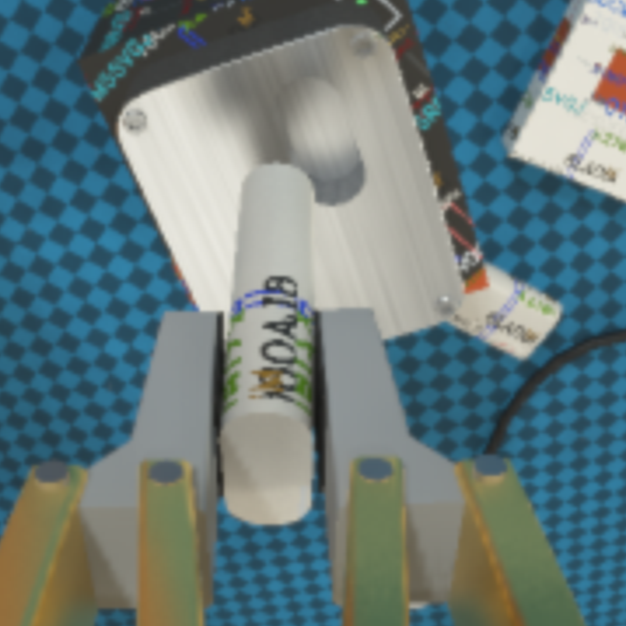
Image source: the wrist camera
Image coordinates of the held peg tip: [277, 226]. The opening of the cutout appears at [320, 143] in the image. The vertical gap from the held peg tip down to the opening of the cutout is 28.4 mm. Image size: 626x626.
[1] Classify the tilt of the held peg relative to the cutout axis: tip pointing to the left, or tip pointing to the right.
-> right
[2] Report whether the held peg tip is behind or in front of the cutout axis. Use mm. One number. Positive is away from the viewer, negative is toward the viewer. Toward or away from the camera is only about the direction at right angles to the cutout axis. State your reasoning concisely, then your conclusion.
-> Tip at [277, 226], cutout at [320, 143]
Gap along the axis ≈ 28.4 mm
Pushed straight in, it lands at [276, 164]
Its miss has a component of 18.0 px away from the viewer
Scale that way ≈ 4.05 px/mm
Offset = 18.0 / 4.05 = 4.4 mm
=> 4.4
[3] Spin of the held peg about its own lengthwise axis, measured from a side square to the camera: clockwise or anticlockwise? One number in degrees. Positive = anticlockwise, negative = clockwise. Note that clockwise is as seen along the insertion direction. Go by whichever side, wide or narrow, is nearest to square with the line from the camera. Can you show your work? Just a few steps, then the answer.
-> Across its tip, its midline runs from [242, 225] to [313, 226]
Square to the camera, that would run from [242, 224] to [313, 227]
So it's rolled about 2° anticlockwise
=> 2
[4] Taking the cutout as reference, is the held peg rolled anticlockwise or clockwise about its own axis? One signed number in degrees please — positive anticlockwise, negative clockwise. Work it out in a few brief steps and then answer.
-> Across its tip, its midline runs from [242, 225] to [313, 226]
Matched to the cutout, that would run from [244, 234] to [311, 217]
So it's rolled about 19° clockwise
=> -19
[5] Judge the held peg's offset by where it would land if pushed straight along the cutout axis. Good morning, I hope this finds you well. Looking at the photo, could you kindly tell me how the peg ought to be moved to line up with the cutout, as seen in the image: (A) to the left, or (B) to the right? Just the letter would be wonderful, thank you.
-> B
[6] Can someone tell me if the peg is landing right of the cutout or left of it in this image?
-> It's landing left of it.
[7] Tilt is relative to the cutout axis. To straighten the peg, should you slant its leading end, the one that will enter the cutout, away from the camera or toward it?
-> away
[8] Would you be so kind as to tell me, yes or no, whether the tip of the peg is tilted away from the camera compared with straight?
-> No
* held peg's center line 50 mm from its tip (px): [269, 428]
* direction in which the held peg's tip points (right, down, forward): [0.04, -0.72, 0.69]
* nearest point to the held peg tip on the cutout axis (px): [327, 203]
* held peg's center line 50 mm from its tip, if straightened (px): [280, 383]
